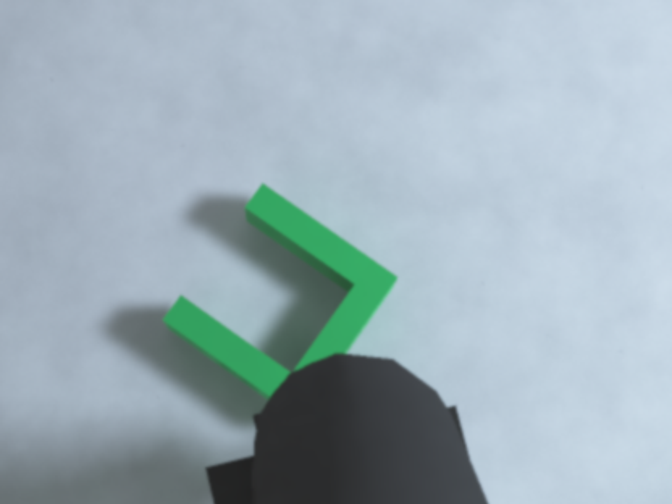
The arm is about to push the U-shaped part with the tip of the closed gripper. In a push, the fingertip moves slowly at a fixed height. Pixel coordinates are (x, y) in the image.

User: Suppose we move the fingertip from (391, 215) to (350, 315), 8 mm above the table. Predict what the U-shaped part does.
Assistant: It slides, and turns clockwise by about 15° (seen from above).

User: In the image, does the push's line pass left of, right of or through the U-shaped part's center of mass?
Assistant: Right of it

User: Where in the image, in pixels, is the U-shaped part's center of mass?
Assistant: (294, 312)
